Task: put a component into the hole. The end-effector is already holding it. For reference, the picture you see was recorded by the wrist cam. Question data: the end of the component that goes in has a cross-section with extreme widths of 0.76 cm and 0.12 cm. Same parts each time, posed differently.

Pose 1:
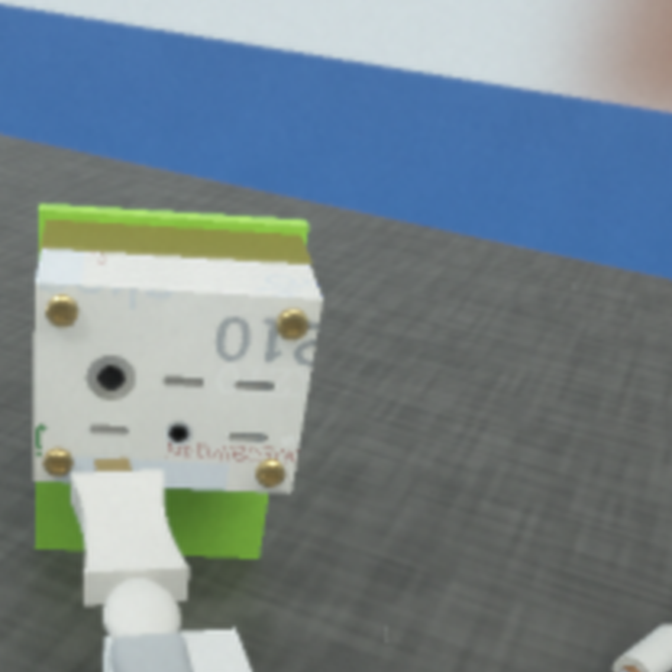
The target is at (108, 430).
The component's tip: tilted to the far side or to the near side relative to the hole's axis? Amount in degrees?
Near side, 0.4°
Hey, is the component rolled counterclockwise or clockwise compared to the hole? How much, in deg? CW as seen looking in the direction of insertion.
Counterclockwise, 1.6°
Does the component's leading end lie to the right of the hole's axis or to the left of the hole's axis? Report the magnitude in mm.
Right, 1 mm
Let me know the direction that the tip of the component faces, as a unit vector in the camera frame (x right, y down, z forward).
[-0.13, -0.54, 0.83]

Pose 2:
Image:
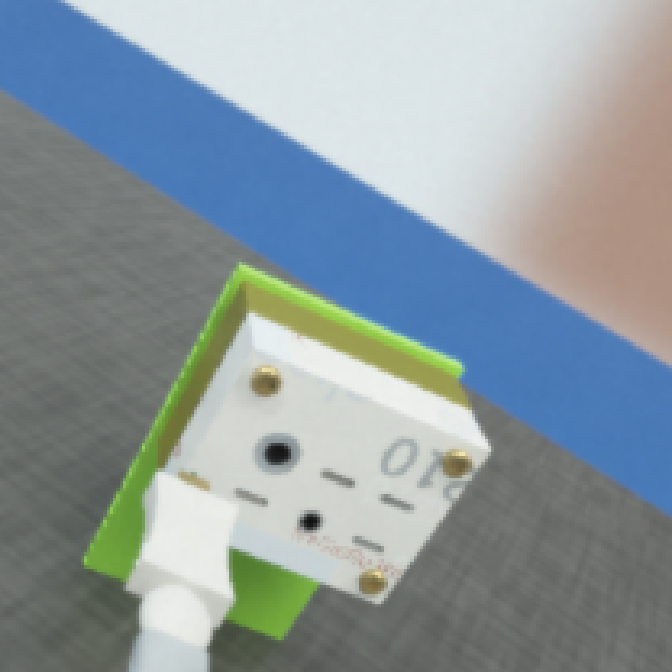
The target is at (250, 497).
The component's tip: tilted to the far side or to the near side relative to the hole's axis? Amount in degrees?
Far side, 2.7°
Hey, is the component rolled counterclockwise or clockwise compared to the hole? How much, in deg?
Counterclockwise, 0.3°
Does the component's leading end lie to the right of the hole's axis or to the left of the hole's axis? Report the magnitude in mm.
Left, 12 mm
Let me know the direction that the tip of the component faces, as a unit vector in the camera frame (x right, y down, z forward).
[0.10, -0.49, 0.87]

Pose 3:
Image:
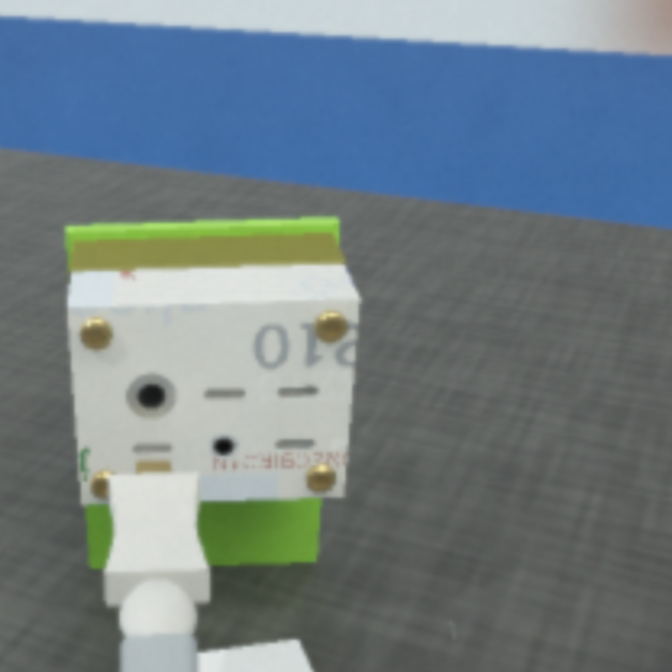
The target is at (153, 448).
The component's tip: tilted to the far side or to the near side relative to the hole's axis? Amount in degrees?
0.0°
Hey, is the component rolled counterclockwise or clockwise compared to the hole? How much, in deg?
0.0°
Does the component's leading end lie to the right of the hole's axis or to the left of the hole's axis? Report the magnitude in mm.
0 mm
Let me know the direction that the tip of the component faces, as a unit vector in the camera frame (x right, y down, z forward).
[-0.01, -0.53, 0.85]

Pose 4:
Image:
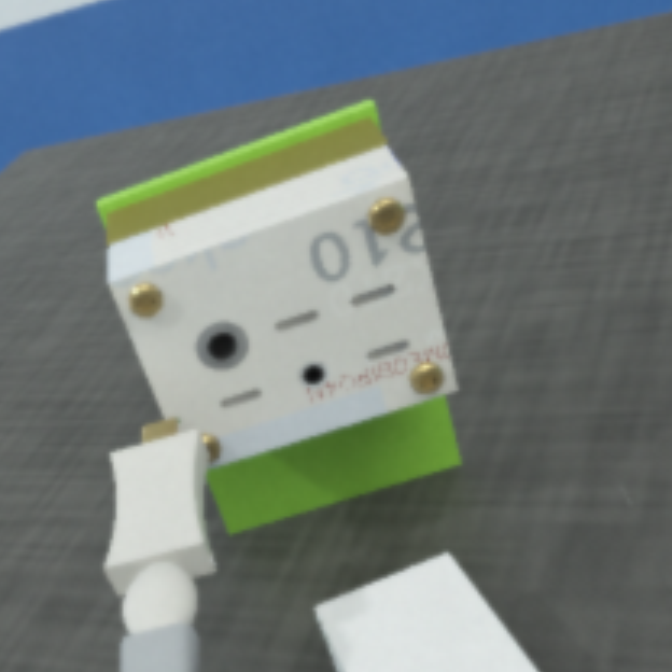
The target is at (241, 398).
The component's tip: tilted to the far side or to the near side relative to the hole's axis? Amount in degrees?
Near side, 5.9°
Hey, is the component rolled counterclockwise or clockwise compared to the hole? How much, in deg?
Clockwise, 0.1°
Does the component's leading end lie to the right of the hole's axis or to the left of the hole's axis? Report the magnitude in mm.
Left, 17 mm
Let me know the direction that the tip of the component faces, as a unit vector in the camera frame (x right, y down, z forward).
[0.01, -0.64, 0.77]

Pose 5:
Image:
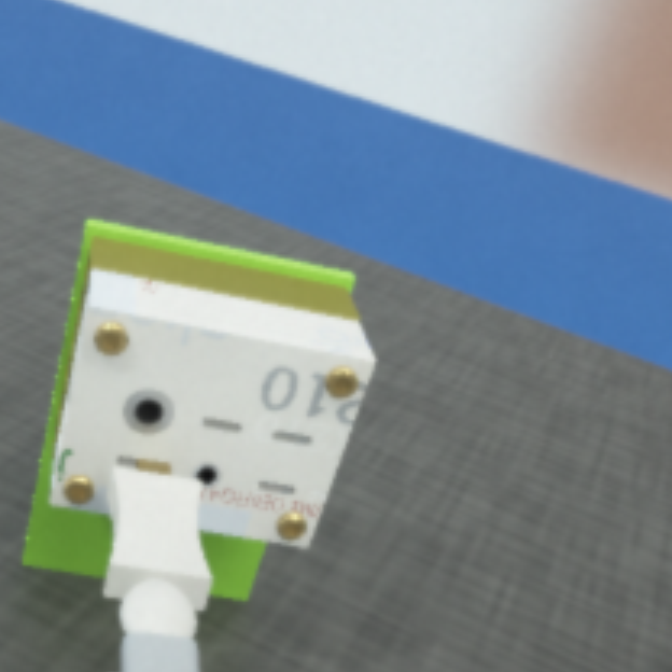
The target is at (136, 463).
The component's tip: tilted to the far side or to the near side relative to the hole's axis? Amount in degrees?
Far side, 0.4°
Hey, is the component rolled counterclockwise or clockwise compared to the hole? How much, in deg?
Counterclockwise, 1.2°
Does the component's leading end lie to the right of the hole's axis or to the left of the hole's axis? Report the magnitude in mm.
Right, 4 mm
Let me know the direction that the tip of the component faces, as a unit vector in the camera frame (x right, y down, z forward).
[-0.01, -0.53, 0.85]

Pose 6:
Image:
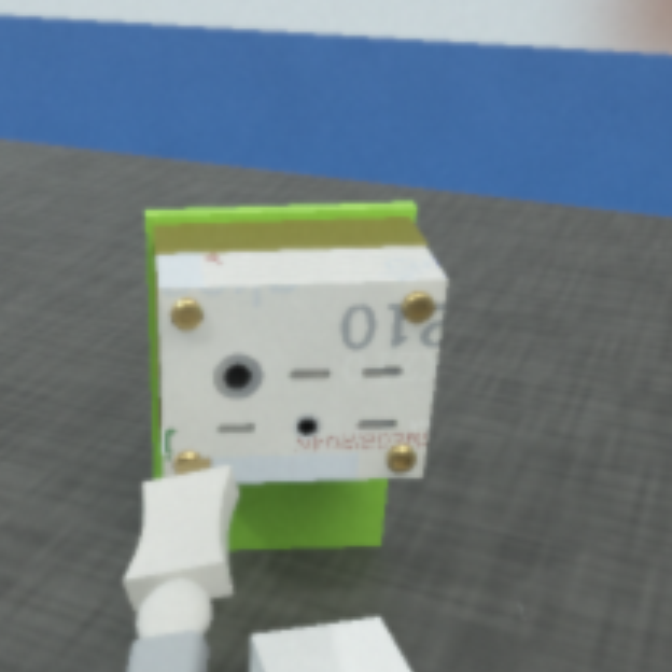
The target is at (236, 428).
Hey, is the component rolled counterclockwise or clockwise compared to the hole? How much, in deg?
Counterclockwise, 15.3°
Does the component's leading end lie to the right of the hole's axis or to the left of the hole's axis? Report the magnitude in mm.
Left, 10 mm
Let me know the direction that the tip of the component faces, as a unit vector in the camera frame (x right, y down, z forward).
[0.10, -0.53, 0.84]

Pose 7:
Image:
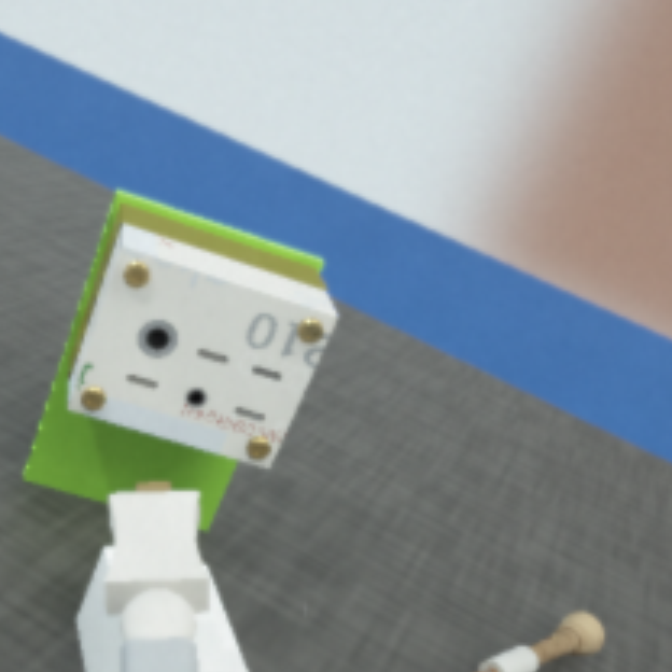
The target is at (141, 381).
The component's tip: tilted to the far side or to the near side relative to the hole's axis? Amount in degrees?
Far side, 1.9°
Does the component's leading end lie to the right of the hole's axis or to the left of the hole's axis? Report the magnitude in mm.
Right, 1 mm
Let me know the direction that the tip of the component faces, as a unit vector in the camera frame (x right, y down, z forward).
[-0.01, -0.47, 0.88]

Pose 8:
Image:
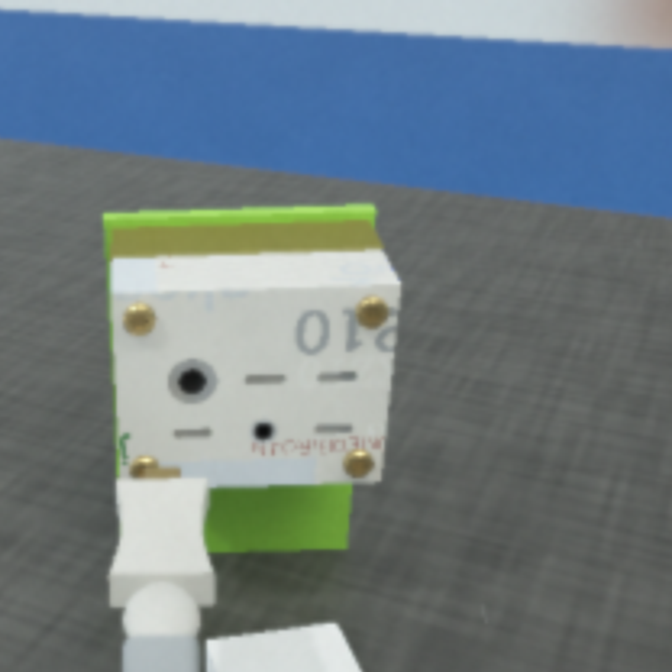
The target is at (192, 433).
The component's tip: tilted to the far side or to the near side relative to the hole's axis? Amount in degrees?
Far side, 1.6°
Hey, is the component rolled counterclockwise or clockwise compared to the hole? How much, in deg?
0.0°
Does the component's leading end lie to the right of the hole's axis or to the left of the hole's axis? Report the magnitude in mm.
Left, 7 mm
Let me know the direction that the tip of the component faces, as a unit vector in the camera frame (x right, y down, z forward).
[0.01, -0.51, 0.86]
